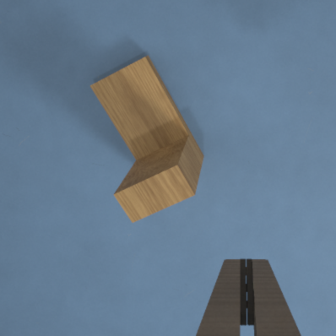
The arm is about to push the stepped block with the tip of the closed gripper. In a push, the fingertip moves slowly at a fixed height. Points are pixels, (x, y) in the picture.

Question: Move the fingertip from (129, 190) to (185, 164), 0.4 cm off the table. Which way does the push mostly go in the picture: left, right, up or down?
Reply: right

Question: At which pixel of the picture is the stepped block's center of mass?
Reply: (157, 154)

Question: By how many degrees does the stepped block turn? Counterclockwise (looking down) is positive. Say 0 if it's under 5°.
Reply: 55
